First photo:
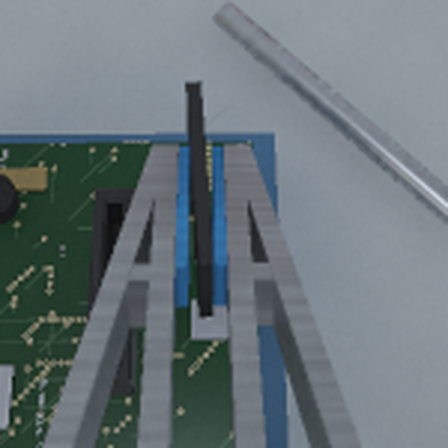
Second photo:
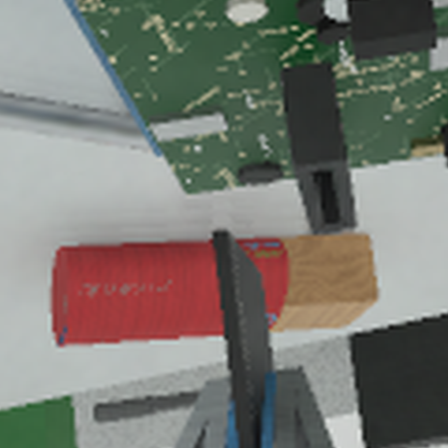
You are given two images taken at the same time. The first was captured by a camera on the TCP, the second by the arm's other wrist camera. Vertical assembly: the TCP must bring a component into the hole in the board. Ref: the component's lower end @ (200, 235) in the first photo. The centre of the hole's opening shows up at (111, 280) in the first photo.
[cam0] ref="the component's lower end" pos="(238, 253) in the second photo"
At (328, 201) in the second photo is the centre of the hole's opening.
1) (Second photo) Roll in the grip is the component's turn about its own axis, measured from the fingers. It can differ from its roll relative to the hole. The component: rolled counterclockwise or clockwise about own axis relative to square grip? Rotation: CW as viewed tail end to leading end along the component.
counterclockwise
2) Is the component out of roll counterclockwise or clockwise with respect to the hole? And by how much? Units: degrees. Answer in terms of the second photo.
counterclockwise, 4 degrees
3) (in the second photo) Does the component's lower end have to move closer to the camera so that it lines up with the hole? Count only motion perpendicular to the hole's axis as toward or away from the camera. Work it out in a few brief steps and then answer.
The second photo: leading end at (238, 253), hole at (328, 201)
The first photo: leading end at (200, 235), hole at (111, 280)
Let g be the gap along the axis, d the offset away from the second photo's camera, and s the offset to the right in the second photo
s ≈ -13.3 mm
In the second photo it looks 5.2 mm out along the axis: 0.95 g + 0.32 d + 0.01 s = 5.2
In the first photo it looks 0.9 mm out along the axis: 0.23 g + 0.87 d + 0.43 s = 0.9
Solving: g = 3.3 mm, d = 6.7 mm
Answer: yes
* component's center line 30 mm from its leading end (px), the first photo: (199, 173)
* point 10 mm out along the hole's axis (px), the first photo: (106, 264)
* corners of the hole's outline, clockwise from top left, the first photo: (107, 201), (122, 201), (115, 366), (99, 366)
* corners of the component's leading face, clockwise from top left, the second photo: (211, 230), (227, 227), (261, 272), (248, 275)
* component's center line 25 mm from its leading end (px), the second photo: (260, 427)
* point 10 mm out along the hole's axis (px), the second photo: (338, 272)
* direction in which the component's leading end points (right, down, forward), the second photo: [-0.13, -0.97, 0.22]
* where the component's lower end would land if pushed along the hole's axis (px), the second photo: (235, 229)
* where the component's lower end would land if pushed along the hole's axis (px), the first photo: (200, 241)
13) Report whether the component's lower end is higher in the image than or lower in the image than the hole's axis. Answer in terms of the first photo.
higher
